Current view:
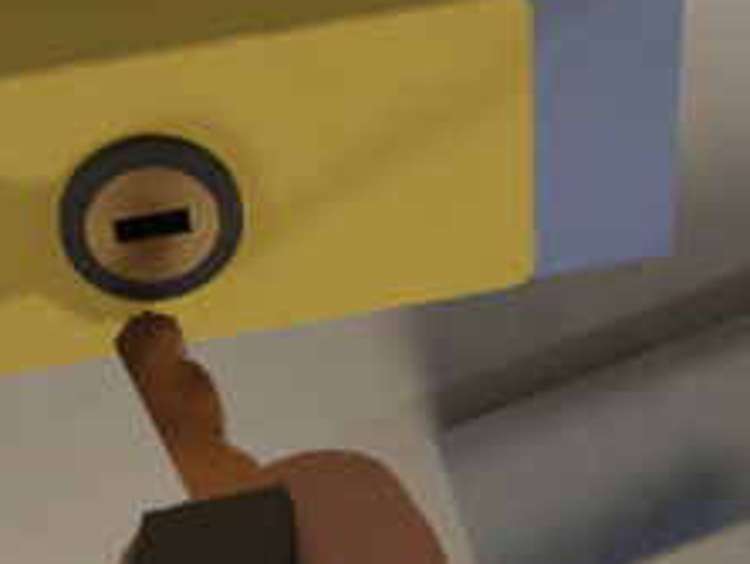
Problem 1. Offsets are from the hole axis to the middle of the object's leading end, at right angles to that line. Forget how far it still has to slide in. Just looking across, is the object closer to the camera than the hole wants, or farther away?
farther away
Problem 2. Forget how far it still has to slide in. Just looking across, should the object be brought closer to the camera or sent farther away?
closer
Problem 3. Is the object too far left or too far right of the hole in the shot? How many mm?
Left, 2.5 mm
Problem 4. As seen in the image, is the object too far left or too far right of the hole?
Too far left
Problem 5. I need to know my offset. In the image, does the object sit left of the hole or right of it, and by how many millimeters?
Left of it, 2.5 mm
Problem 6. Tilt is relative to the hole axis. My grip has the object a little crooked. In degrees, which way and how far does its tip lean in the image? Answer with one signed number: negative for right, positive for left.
11°
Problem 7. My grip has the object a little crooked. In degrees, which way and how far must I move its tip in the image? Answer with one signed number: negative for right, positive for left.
-11°
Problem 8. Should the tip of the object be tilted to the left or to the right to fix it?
The tip should be tilted to the right.
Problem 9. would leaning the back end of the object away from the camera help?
yes
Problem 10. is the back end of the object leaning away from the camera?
no
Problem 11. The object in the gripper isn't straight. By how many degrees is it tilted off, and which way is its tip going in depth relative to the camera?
4°, tip away from the camera
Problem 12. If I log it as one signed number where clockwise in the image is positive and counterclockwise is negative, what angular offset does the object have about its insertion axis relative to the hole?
-8°
